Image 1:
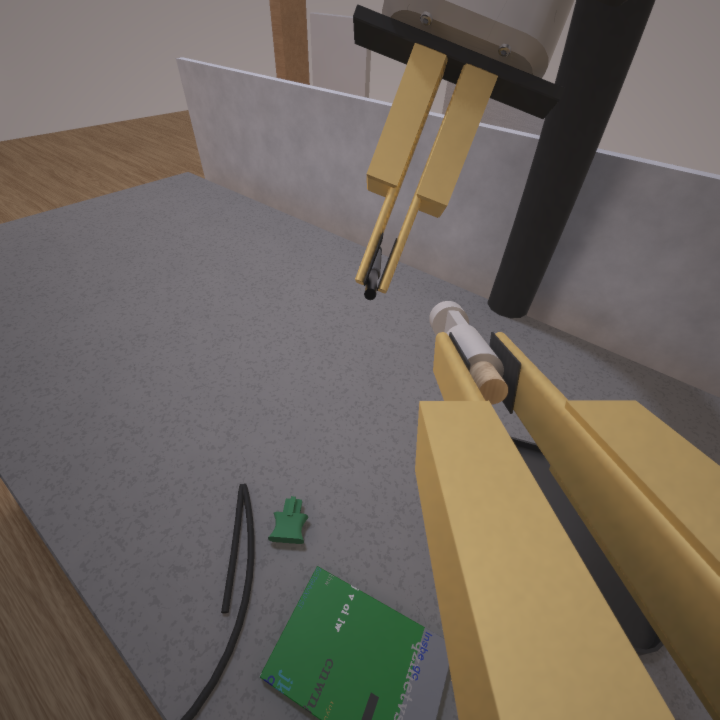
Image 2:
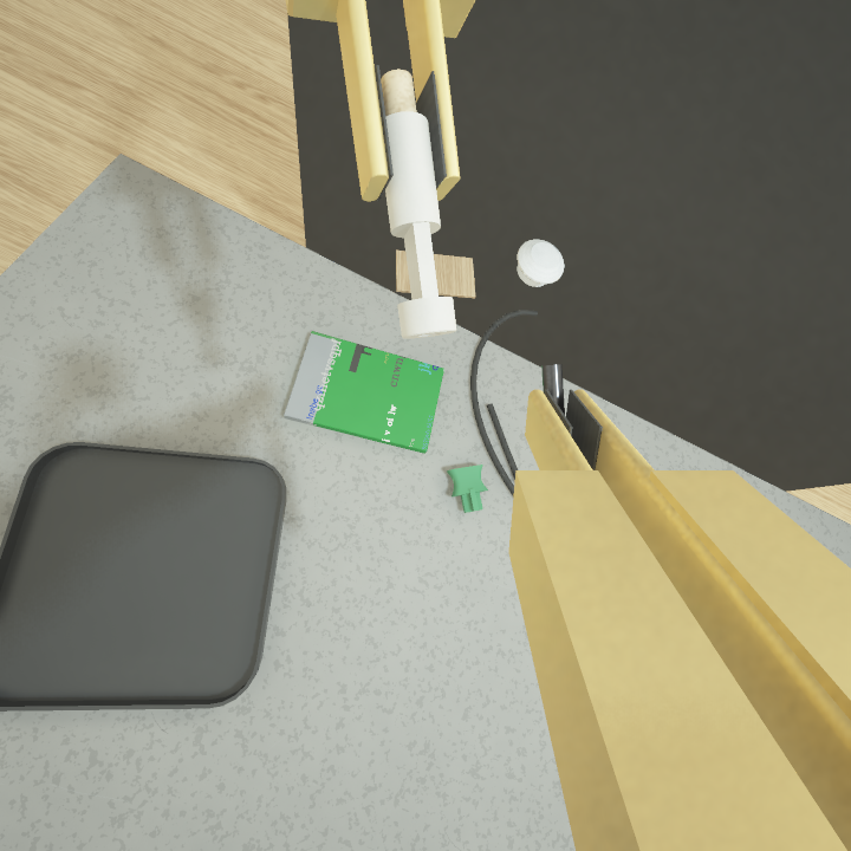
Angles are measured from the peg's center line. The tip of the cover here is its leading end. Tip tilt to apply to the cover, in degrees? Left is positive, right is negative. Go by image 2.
+2°
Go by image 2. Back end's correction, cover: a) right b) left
a
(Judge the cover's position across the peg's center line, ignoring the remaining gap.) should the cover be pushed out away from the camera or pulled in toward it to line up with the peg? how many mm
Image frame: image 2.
pushed out away from the camera, 8.9 mm
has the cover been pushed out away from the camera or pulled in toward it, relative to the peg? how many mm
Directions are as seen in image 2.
pulled in toward the camera, 8.9 mm
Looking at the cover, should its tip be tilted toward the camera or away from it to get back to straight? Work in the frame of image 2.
toward
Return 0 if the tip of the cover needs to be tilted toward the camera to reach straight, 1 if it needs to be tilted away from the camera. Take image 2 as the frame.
0
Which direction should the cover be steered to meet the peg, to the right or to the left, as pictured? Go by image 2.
It should be steered to the right.
